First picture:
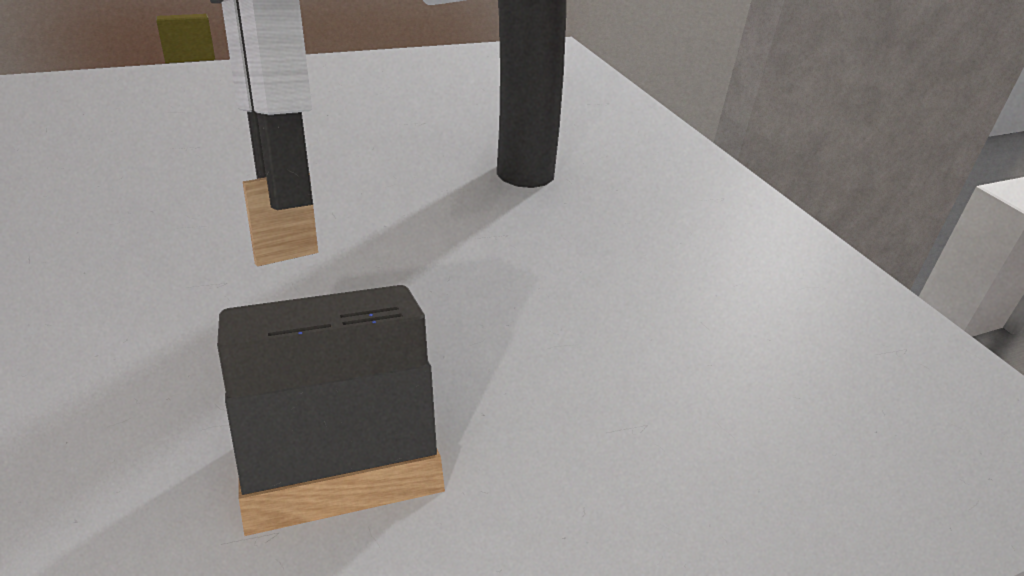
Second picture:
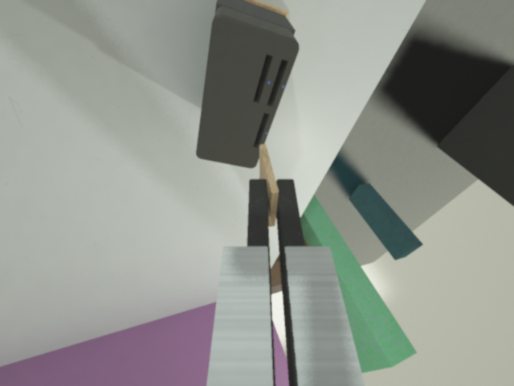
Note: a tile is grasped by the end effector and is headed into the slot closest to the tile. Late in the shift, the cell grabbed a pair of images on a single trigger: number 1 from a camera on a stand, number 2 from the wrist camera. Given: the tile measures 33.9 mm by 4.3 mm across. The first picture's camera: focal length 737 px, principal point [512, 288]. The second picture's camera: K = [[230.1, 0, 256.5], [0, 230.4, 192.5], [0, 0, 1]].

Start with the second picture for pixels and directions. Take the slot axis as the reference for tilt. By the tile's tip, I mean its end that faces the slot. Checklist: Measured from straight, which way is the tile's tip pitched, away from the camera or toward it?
The tip is pitched 2° toward the camera.
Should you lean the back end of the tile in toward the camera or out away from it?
toward
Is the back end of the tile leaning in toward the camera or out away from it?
away
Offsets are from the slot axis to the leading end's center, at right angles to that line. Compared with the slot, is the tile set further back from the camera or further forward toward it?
Further back
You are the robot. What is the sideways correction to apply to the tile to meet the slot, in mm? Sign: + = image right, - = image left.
+1.7 mm
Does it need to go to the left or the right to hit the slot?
right
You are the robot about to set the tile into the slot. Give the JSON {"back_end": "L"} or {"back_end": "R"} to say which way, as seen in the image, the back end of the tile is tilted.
{"back_end": "R"}
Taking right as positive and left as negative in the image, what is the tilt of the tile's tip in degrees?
-5°
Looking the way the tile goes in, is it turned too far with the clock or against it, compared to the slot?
Against it
